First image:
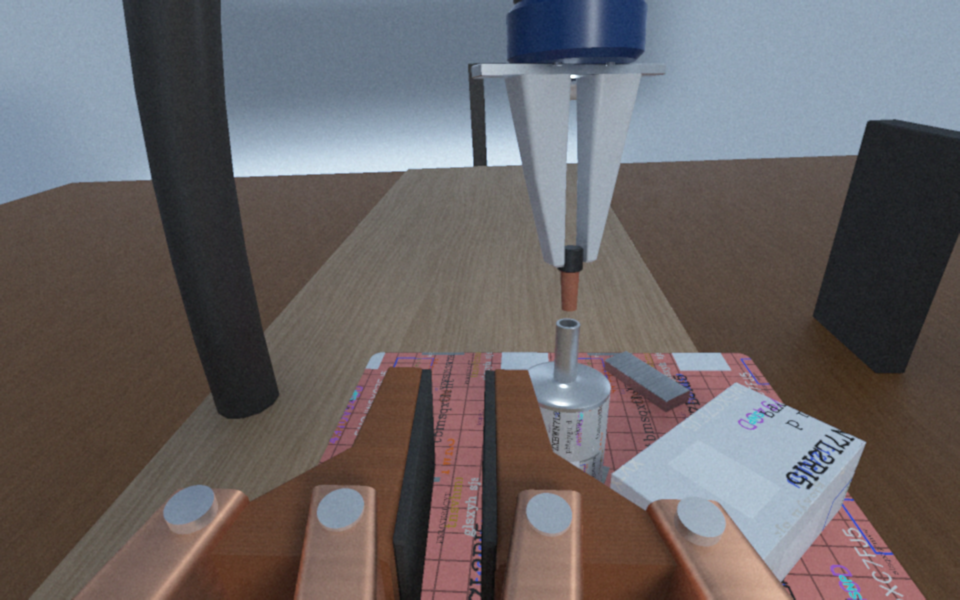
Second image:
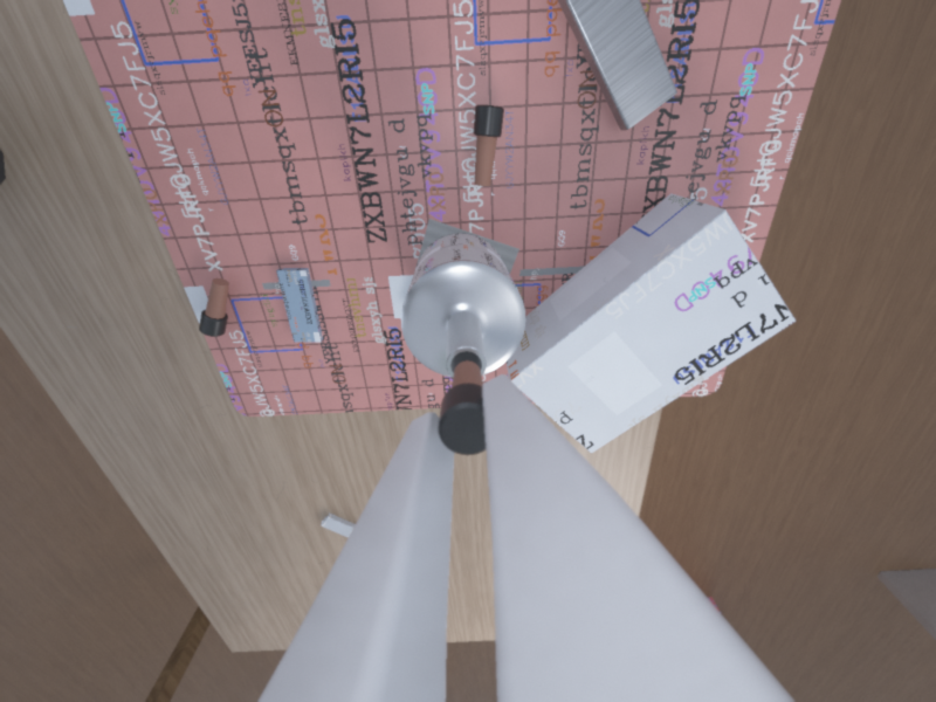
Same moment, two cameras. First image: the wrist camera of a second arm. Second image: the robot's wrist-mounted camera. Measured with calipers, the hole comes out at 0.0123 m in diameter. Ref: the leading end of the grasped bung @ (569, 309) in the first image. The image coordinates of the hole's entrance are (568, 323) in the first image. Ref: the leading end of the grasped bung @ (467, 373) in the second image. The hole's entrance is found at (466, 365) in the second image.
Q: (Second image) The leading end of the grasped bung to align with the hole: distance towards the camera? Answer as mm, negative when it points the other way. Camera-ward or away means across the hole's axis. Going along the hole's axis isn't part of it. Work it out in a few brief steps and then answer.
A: The second image: tip at (467, 373), hole at (466, 365)
The first image: tip at (569, 309), hole at (568, 323)
Let g be the gap along the axis, d the offset away from the second image's camera, and s the offset to the right in the second image
s ≈ 0.2 mm
In the second image it looks 3.0 mm out along the axis: 0.46 g + 0.89 d = 3.0
In the first image it looks 9.2 mm out along the axis: 0.91 g - 0.42 d + 0.05 s = 9.2
Solving: g = 9.4 mm, d = -1.5 mm
Final answer: -1.5

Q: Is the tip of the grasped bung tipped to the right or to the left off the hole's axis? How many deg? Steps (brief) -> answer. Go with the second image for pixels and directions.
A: Tip at (467, 373)
30 mm back along its center line: (467, 412)
If it were straight, that would be at (470, 421)
The difference has a component of 2.2 px to the left
At about 3.37 px/mm, that's 2.2 / 3.37 = 0.7 mm
Its rear end leans asin(0.7 / 30) = 1° that way, so its tip points to the right
Final answer: right, 1 degree

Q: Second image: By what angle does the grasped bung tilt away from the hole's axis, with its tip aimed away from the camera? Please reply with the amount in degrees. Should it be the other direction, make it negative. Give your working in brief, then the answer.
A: Tip at (467, 373)
30 mm back along its center line: (467, 412)
If it were straight, that would be at (470, 421)
The difference has a component of 8.8 px nearer to the camera
At about 2.82 px/mm, that's 8.8 / 2.82 = 3.1 mm
Its rear end leans asin(3.1 / 30) = 6° that way, so its tip points further from the camera
Final answer: +6

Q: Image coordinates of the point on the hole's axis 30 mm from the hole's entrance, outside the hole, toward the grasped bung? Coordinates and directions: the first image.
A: (570, 280)

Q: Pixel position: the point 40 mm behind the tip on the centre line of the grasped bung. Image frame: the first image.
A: (570, 248)

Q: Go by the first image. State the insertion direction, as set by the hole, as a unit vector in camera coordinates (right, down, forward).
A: [0.01, 0.92, 0.38]

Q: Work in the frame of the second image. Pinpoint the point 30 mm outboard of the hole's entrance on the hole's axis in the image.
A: (469, 407)

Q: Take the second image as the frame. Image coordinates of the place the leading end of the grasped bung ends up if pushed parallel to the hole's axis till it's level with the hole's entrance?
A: (466, 362)

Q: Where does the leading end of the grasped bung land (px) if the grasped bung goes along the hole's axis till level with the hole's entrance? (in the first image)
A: (568, 322)

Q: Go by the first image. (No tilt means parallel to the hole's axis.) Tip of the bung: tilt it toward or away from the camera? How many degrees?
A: Away, 6°

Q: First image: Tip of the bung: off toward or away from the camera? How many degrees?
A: Toward, 6°

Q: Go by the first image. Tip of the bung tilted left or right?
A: Right
